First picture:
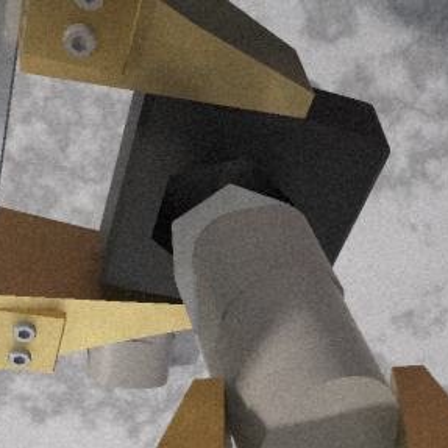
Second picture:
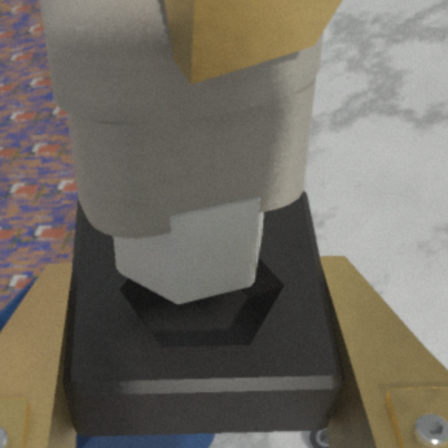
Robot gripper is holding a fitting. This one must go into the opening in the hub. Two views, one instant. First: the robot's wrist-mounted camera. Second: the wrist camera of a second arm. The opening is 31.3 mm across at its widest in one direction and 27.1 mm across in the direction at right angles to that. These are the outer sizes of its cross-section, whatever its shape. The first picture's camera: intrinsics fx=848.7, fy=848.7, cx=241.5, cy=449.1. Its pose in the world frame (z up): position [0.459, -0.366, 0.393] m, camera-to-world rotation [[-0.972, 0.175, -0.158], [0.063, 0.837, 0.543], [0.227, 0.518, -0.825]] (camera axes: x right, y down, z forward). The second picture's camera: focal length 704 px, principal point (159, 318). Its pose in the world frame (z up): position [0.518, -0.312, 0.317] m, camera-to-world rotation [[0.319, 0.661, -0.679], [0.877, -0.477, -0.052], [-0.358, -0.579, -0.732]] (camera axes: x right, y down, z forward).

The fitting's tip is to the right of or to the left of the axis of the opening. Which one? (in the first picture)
Right
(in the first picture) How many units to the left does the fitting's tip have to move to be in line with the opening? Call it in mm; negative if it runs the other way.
0.8
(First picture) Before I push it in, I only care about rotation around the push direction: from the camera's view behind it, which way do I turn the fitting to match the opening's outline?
Clockwise
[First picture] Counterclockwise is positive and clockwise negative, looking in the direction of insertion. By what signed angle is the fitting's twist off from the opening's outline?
+18°
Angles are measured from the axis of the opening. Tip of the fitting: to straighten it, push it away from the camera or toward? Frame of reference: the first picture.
Away
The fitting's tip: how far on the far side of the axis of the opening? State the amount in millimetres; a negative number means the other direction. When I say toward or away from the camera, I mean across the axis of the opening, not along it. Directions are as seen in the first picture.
-2.0
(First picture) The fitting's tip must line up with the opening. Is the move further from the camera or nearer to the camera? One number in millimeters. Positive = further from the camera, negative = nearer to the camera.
2.0
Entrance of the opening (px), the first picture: (222, 221)
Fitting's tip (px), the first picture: (228, 238)
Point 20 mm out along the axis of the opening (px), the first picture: (231, 282)
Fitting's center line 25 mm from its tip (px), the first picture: (266, 323)
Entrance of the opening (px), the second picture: (201, 287)
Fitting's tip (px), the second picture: (191, 257)
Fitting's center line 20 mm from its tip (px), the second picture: (190, 156)
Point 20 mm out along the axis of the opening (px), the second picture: (204, 210)
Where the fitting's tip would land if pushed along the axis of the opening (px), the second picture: (190, 288)
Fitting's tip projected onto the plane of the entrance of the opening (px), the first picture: (224, 213)
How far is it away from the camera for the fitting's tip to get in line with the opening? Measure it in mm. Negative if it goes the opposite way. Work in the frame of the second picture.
0.2
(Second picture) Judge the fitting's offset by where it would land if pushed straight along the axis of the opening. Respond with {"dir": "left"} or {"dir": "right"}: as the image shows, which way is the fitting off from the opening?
{"dir": "left"}
